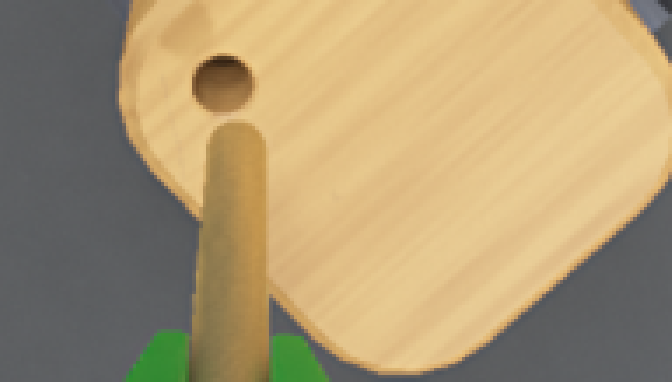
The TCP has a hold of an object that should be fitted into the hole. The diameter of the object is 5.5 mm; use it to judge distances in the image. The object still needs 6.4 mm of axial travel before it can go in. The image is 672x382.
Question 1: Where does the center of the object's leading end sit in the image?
(236, 150)

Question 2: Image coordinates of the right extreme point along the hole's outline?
(253, 86)

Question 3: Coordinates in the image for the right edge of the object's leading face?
(267, 150)

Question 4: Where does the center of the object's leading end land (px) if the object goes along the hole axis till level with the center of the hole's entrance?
(236, 113)

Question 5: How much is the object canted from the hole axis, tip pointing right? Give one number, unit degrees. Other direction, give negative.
1

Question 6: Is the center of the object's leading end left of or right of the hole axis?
right

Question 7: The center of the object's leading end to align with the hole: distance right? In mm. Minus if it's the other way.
-1.4

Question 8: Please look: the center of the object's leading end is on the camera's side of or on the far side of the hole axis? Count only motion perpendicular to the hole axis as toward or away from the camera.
far side

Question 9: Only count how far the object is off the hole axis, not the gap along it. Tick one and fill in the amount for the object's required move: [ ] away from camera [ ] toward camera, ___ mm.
Toward camera, 2.7 mm

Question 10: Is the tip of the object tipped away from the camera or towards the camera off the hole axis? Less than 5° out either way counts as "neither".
neither

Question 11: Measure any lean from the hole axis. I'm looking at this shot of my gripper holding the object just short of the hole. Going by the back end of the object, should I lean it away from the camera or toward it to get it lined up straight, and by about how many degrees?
Away from the camera, 3°
